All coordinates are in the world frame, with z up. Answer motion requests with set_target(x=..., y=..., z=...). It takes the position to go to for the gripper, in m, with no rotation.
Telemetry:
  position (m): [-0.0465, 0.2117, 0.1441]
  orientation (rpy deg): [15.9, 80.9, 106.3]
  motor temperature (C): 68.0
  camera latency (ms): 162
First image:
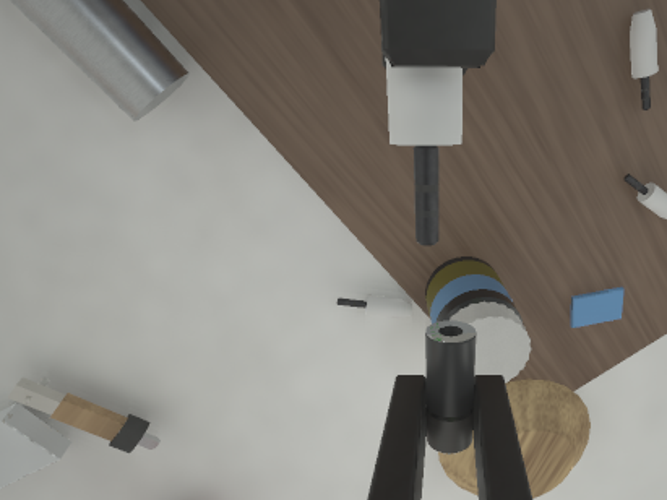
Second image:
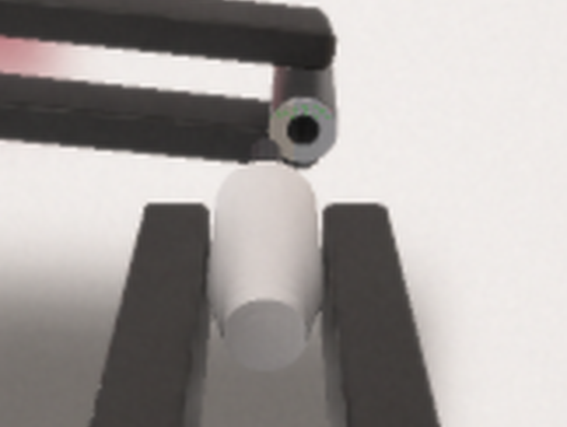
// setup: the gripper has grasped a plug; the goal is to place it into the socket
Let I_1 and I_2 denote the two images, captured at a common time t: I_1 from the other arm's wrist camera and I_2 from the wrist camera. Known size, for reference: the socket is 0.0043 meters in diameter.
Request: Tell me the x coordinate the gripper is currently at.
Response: -0.0465
